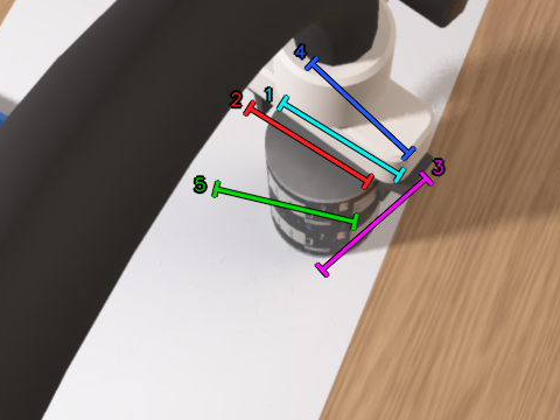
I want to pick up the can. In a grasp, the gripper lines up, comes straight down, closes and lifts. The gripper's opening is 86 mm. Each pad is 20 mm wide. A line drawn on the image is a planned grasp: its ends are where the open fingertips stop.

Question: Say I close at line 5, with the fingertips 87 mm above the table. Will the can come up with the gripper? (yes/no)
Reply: no
